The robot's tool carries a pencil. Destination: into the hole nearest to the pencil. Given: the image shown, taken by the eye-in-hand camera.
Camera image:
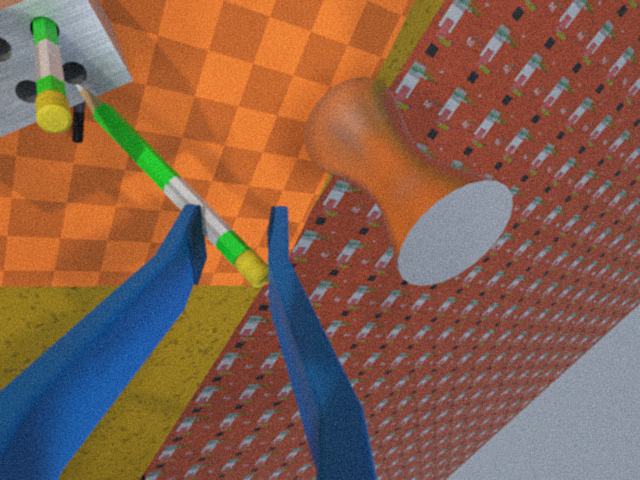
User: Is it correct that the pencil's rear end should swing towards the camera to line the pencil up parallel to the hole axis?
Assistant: yes
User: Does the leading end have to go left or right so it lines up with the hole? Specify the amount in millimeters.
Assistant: left, 0.4 mm
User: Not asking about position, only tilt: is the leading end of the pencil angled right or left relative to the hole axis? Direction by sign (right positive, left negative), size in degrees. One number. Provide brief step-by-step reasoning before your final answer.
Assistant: Leading end at (76, 84)
50 mm back along its center line: (147, 158)
If it were straight, that would be at (88, 145)
The difference has a component of 57.5 px right
At about 2.91 px/mm, that's 57.5 / 2.91 = 19.8 mm
Its rear end leans asin(19.8 / 50) = 23° that way, so its leading end points left
Final answer: -23
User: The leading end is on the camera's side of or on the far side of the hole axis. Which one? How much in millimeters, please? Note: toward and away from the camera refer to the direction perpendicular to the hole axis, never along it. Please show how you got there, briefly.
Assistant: Leading end at (76, 84), hole at (73, 73)
Gap along the axis ≈ 1.4 mm
Pushed straight in, it lands at (76, 83)
Its miss has a component of 10.4 px away from the camera
Scale that way ≈ 2.35 px/mm
Offset = 10.4 / 2.35 = 4.4 mm
Final answer: far side, 4.4 mm
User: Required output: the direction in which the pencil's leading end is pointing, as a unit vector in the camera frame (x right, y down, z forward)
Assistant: [-0.70, -0.66, 0.29]
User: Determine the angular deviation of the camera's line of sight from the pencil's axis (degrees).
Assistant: 44 degrees
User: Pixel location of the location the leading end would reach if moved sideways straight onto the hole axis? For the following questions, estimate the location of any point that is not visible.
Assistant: (73, 74)
